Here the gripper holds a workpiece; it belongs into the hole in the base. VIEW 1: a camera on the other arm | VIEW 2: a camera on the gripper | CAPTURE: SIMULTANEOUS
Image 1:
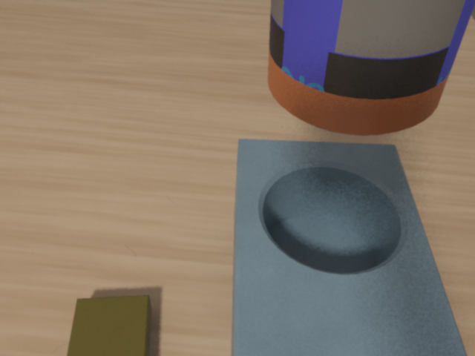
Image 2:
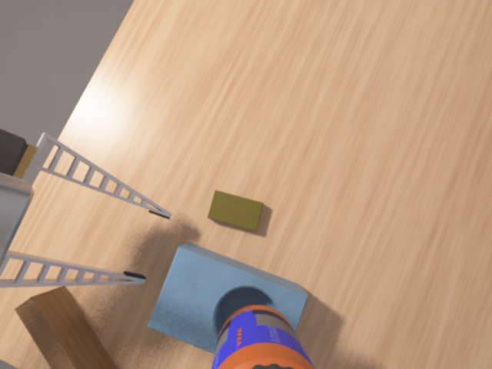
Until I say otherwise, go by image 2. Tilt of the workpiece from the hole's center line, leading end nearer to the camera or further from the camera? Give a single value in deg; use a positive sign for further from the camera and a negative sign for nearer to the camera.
+2
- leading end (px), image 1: (350, 86)
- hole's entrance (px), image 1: (332, 211)
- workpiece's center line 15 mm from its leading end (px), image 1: (358, 45)
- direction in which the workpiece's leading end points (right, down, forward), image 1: [0.01, 0.71, 0.71]
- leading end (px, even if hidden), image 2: (256, 346)
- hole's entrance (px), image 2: (246, 320)
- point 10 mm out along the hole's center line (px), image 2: (246, 324)
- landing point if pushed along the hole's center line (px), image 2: (255, 320)
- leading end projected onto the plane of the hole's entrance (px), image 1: (322, 198)
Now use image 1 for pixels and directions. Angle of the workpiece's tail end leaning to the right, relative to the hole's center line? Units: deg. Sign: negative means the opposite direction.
-3
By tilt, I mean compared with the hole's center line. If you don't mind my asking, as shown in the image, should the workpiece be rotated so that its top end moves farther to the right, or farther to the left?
Its top end should move 3° farther to the right.
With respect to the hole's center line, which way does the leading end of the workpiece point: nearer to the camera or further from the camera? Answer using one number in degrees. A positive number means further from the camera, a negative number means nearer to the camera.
0
